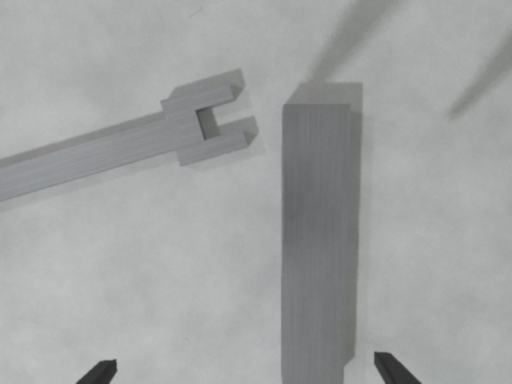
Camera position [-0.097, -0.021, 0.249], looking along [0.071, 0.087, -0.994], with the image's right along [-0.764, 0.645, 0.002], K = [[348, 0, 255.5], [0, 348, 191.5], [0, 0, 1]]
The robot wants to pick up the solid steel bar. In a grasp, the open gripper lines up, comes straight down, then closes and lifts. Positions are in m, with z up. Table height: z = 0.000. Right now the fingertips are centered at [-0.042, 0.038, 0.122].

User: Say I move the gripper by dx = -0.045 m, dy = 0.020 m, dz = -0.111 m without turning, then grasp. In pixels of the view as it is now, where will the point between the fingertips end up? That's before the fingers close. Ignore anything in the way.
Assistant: [317, 249]

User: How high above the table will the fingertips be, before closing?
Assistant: 0.011 m

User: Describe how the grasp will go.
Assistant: It's held firmly, and lifts cleanly.
